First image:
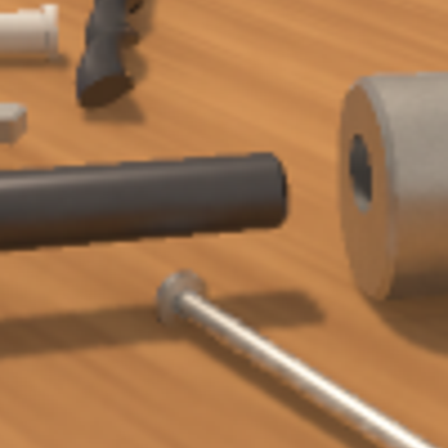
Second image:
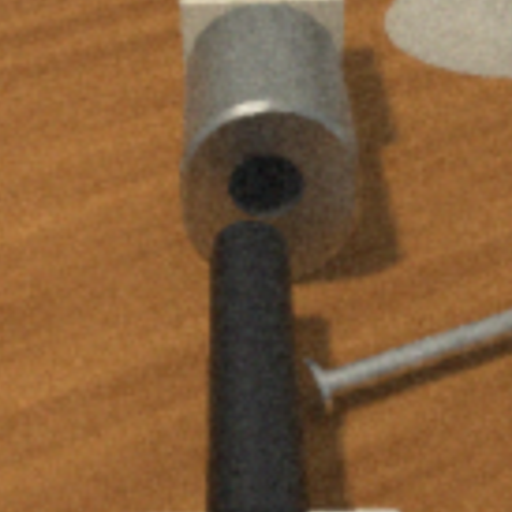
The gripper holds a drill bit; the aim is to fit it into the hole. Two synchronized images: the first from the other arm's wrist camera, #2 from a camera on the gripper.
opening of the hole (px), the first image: (360, 173)
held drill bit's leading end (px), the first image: (281, 190)
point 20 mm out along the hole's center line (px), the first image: (208, 185)
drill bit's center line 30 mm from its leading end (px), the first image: (44, 208)
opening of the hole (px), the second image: (266, 186)
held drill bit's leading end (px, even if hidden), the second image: (249, 247)
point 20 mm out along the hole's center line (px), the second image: (271, 280)
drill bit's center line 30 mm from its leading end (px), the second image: (255, 419)
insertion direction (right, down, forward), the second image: [0.00, -0.58, 0.81]
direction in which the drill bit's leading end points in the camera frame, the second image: [0.00, -0.58, 0.81]
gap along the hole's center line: 9.9 mm
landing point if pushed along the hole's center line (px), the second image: (248, 203)
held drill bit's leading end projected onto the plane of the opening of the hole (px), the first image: (354, 184)

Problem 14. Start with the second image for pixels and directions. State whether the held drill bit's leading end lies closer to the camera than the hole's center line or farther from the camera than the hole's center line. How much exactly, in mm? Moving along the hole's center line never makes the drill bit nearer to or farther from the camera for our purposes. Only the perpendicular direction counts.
farther, 2.5 mm

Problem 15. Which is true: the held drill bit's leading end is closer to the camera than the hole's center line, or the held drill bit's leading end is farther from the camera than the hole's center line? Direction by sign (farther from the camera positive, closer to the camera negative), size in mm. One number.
+2.5
